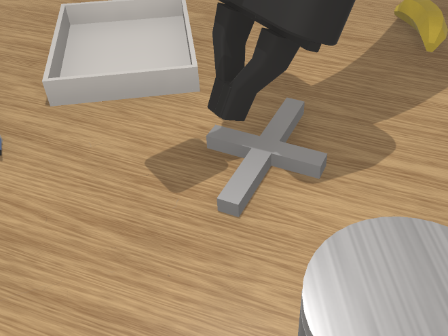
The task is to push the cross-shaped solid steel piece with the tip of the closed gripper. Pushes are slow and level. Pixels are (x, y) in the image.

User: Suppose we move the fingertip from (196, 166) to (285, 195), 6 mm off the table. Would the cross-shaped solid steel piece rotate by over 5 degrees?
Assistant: Yes.
